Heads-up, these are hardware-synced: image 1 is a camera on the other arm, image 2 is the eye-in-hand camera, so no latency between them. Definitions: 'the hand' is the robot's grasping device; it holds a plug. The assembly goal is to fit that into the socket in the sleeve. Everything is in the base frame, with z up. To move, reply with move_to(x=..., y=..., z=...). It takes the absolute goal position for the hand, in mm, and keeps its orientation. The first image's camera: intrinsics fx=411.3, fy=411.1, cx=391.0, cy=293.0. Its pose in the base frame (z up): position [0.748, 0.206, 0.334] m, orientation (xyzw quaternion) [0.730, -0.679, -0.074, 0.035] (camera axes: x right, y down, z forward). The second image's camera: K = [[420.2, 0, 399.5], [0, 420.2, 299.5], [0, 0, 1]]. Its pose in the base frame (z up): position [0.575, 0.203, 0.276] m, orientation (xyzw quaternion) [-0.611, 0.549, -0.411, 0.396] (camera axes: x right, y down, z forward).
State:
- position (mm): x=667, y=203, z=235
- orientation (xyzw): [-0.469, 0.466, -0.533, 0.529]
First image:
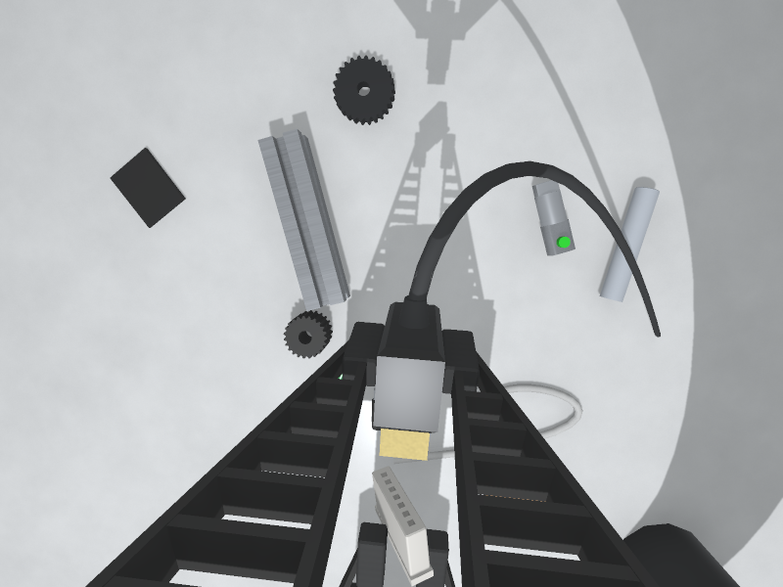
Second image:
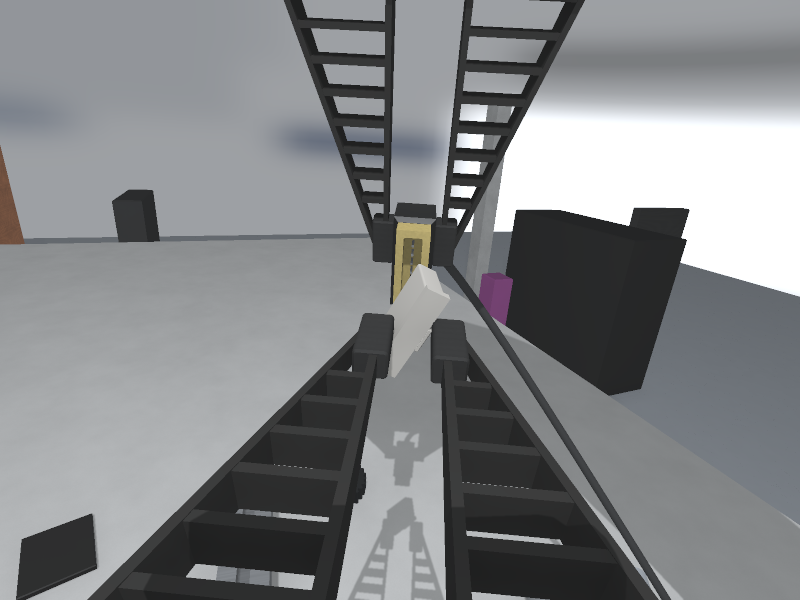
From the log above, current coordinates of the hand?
x=667, y=203, z=235
